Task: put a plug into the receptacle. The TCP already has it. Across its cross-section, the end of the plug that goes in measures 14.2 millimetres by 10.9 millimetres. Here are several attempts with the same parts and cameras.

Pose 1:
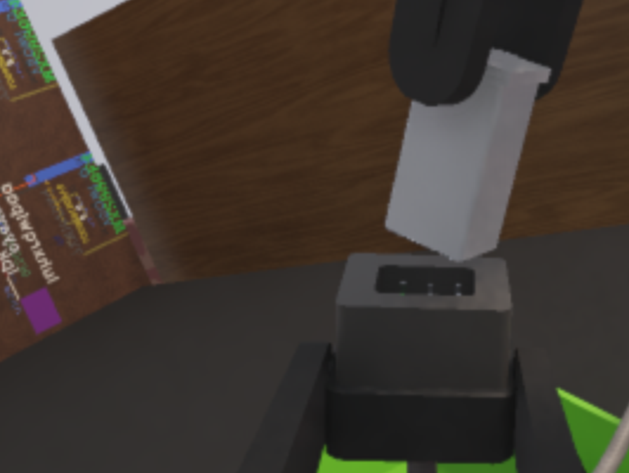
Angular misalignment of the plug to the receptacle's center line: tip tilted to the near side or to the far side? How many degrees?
2° to the far side
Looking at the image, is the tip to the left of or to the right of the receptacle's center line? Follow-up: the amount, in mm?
2.0 mm right
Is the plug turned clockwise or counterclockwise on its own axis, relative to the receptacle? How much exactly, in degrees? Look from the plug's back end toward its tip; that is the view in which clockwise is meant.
33° clockwise
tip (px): (440, 238)
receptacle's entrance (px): (426, 279)

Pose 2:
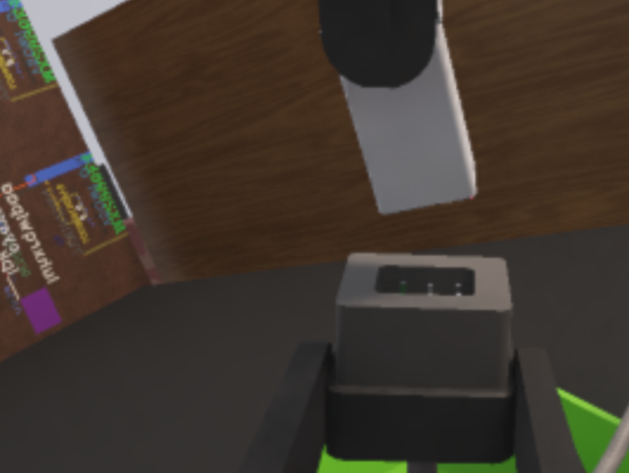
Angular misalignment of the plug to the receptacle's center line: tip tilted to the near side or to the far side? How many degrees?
14° to the far side
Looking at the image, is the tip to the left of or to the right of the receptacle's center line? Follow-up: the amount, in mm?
0.1 mm left
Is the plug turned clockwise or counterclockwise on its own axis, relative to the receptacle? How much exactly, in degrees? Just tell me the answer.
0°
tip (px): (428, 188)
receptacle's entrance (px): (426, 279)

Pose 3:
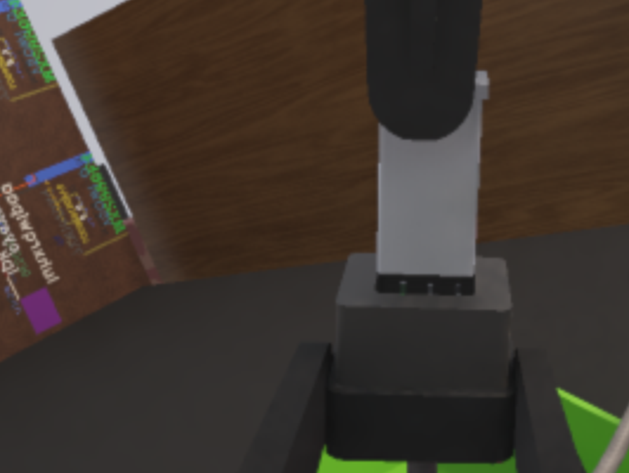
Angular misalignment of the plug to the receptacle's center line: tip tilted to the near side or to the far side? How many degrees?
0°
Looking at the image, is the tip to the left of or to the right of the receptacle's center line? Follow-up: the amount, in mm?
0.0 mm
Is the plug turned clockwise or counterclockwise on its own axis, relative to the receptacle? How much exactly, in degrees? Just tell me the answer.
0°
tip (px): (426, 263)
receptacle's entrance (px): (426, 279)
